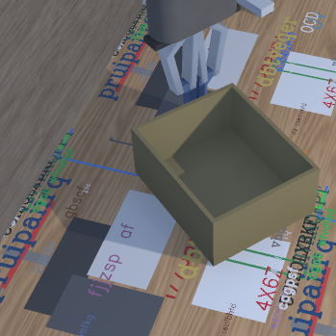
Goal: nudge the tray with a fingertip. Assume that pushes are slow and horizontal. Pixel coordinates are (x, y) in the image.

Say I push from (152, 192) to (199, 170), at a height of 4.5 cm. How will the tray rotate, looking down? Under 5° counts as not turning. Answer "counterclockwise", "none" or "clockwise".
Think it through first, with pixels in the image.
In the image, it goes mostly right.
The center of mass is at (223, 175). Projected to the push's height, it's at (223, 158).
The push's line passes through the center of mass.
Pushing right, through the center of mass, slides it with almost no turn.
Answer: none
